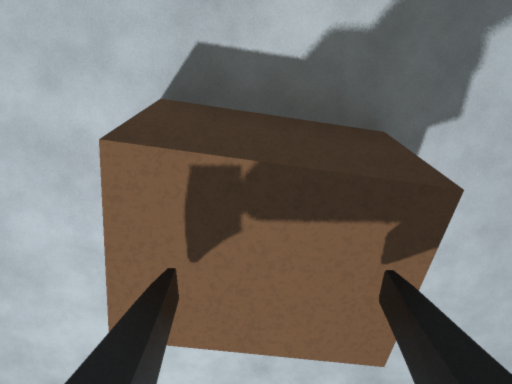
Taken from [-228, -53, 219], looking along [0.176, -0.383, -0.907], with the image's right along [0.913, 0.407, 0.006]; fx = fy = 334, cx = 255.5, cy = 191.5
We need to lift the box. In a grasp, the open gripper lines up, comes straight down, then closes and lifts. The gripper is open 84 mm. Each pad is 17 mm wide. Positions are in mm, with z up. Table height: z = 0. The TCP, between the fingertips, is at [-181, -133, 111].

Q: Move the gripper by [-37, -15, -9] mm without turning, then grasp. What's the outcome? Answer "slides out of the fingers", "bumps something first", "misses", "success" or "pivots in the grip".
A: misses

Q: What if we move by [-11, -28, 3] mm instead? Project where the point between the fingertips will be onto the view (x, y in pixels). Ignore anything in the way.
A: [227, 327]

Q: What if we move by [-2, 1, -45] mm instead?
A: [271, 224]

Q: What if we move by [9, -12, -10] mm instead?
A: [284, 293]

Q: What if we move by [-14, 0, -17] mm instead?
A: [248, 248]

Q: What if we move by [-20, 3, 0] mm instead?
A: [239, 262]

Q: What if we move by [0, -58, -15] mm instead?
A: [229, 344]

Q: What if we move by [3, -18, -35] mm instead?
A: [265, 265]

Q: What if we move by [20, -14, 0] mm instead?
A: [307, 322]
